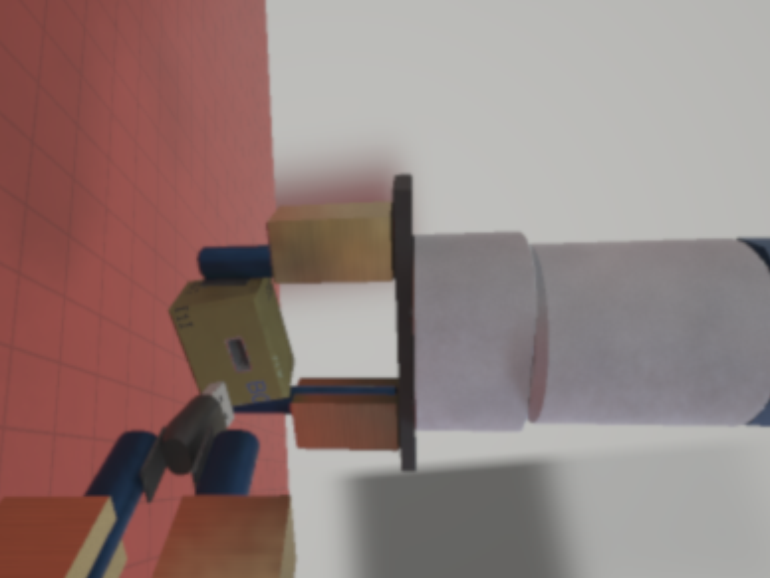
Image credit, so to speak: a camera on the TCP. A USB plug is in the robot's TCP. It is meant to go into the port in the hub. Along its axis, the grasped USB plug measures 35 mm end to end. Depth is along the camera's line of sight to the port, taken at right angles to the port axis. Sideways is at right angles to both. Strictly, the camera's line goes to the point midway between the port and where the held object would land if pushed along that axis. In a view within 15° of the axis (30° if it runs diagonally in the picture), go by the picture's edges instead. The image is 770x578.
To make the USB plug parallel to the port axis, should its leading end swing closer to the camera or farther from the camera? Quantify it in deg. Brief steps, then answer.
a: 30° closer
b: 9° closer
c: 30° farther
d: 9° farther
Leading end at [222, 401]
30 mm back along its center line: [183, 448]
If it were straight, that would be at [197, 470]
The difference has a component of 14.5 px closer to the camera
At about 3.12 px/mm, that's 14.5 / 3.12 = 4.6 mm
Its rear end leans asin(4.6 / 30) = 9° that way, so its leading end points farther from the camera
Final answer: b

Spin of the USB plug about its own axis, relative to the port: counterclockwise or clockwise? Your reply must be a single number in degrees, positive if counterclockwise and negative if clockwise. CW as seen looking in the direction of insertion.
2

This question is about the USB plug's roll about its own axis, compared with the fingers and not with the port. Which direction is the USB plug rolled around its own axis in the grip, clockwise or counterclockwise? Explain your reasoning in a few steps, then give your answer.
Across its leading end, its midline runs from [217, 382] to [227, 419]
Square in the fingers, that would run from [221, 382] to [223, 419]
So it's rolled about 11° counterclockwise
Final answer: Counterclockwise

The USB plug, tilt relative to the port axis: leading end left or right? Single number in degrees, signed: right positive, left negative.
9
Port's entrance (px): [239, 355]
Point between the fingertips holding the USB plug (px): [190, 440]
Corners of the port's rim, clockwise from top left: [226, 340], [240, 338], [250, 369], [237, 371]
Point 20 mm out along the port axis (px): [227, 387]
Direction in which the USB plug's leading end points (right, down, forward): [0.11, -0.23, 0.97]
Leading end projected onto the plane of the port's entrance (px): [239, 355]
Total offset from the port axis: 0.2 mm
